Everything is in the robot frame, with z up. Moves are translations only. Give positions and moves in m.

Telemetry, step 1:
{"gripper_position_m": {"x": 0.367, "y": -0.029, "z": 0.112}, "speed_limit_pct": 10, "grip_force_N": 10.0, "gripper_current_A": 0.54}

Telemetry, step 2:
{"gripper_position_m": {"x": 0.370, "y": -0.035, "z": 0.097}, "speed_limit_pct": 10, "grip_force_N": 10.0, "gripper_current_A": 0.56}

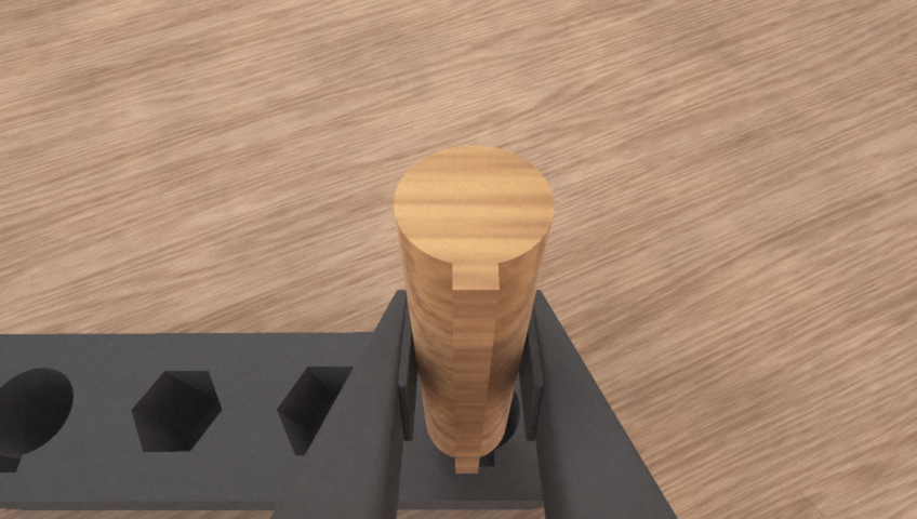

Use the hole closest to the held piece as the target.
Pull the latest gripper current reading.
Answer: 0.56 A
